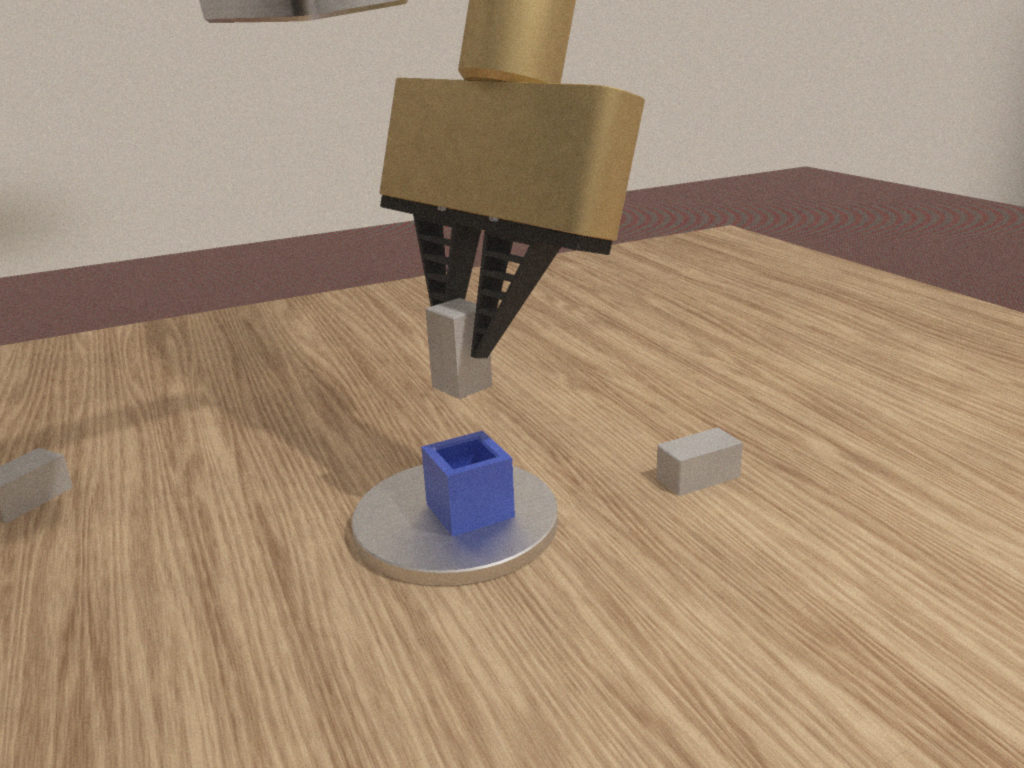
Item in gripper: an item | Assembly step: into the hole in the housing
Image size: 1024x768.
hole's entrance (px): (465, 452)
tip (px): (462, 387)
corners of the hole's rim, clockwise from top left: (435, 448), (477, 437), (497, 456), (453, 468)
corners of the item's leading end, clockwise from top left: (433, 388), (464, 376), (490, 386), (459, 399)
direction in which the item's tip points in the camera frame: [0.04, 0.91, 0.40]
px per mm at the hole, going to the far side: 1.1
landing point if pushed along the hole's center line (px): (465, 435)
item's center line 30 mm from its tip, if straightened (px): (457, 325)
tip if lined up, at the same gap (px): (462, 402)
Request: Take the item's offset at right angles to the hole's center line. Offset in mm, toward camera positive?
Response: -15.9 mm
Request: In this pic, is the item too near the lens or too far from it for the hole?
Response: Too far
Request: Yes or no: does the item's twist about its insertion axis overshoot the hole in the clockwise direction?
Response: No
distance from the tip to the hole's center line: 15.9 mm
